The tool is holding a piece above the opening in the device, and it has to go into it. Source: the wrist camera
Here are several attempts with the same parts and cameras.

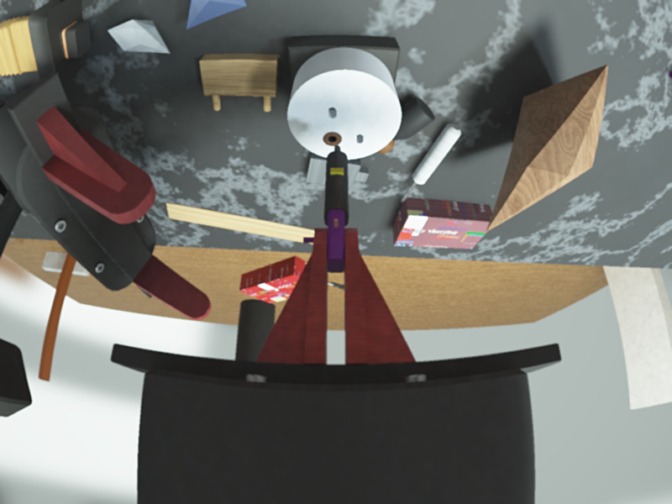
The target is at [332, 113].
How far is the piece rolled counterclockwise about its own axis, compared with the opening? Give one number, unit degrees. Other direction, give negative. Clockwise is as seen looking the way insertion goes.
0
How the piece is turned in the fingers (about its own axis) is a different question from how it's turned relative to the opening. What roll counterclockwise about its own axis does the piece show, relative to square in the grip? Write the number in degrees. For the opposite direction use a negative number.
0
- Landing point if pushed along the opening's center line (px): [337, 122]

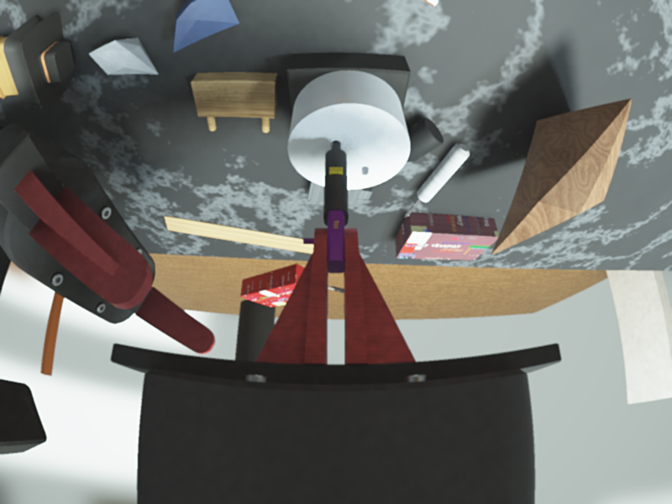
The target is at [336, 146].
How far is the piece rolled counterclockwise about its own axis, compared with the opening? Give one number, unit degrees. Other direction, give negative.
0
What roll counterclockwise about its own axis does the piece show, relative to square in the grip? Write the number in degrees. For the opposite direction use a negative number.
0
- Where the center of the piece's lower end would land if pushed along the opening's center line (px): [336, 146]

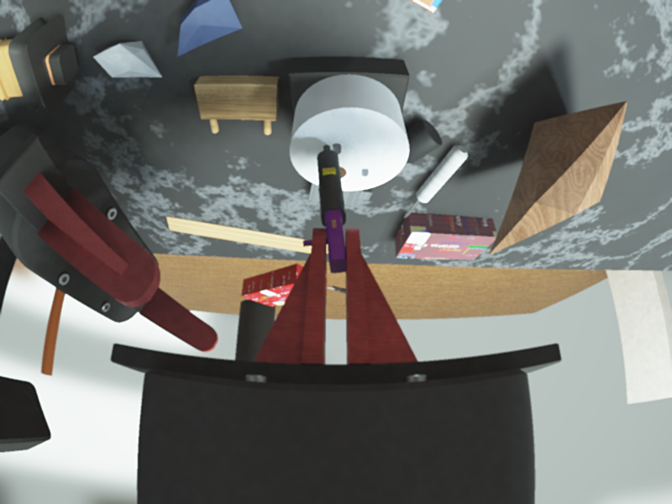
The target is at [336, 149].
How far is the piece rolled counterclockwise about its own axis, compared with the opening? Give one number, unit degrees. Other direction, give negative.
2
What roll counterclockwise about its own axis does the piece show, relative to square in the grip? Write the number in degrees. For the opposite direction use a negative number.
2
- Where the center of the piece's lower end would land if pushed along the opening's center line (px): [326, 145]

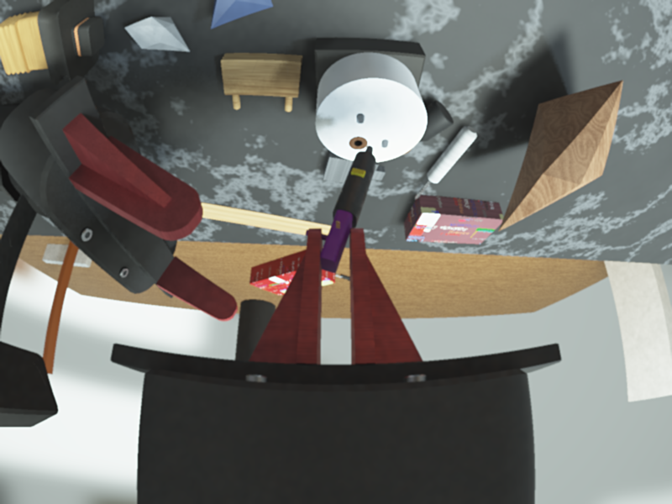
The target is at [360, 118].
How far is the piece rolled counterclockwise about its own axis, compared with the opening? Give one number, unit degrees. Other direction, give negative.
2
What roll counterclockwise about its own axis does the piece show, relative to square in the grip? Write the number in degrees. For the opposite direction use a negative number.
2
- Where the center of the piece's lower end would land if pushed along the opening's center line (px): [366, 118]

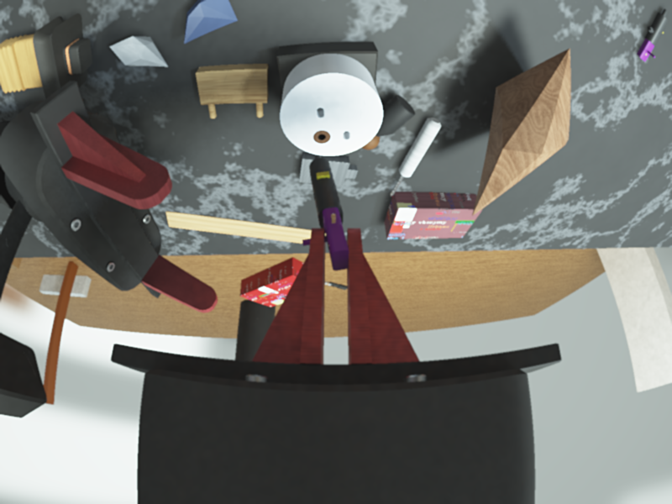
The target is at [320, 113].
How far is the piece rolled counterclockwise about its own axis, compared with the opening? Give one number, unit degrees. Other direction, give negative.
0
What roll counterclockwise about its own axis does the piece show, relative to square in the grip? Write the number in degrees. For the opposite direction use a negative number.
2
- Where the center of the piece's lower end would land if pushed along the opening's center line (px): [316, 119]

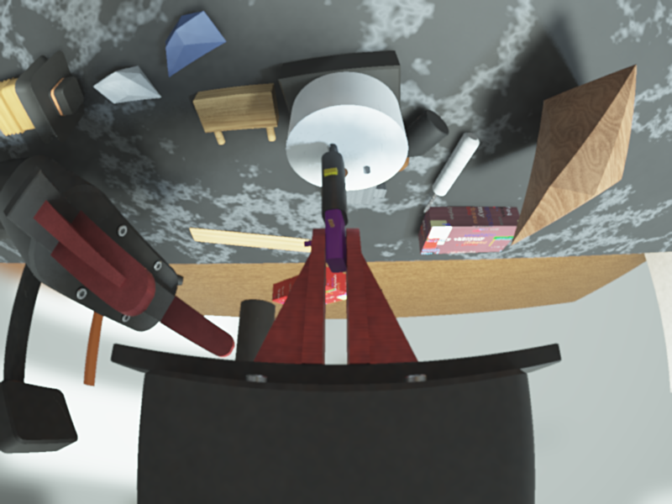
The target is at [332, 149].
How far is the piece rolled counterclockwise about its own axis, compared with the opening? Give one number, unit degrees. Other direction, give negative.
2
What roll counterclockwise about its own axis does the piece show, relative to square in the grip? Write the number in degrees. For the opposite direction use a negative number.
11
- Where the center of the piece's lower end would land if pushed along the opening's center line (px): [332, 149]

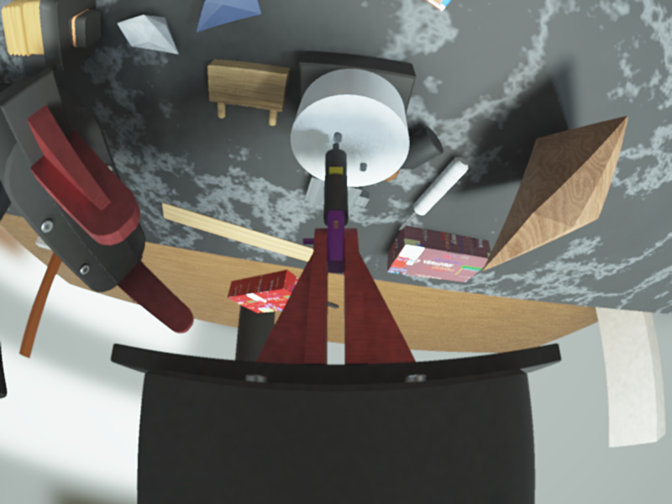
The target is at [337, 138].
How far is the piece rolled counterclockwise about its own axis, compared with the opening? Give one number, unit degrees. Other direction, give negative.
4
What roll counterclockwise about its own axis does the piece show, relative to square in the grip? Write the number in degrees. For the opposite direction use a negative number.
0
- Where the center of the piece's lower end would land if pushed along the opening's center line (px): [337, 138]

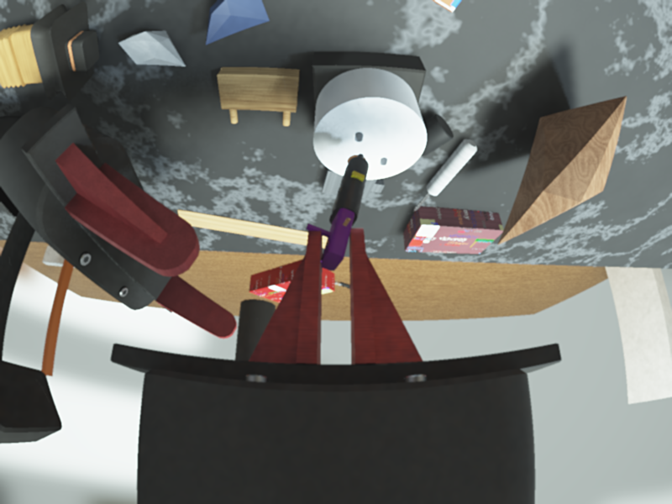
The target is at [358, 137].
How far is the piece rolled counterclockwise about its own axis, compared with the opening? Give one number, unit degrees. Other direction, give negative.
-19
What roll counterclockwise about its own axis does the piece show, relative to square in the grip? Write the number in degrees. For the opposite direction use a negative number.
-19
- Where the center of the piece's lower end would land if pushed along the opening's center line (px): [358, 140]
